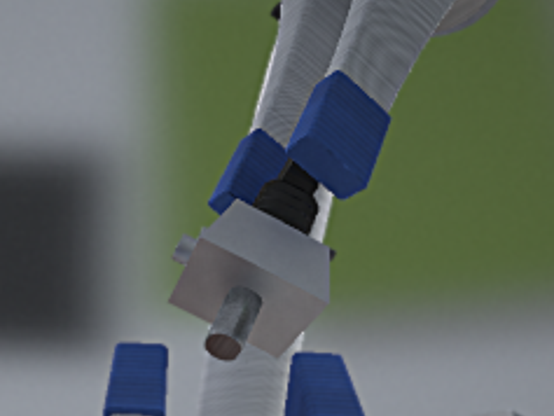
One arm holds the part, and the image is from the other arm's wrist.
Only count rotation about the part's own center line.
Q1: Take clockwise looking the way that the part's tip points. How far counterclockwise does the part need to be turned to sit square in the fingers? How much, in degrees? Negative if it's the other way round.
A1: +18

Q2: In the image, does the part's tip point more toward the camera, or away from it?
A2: Toward
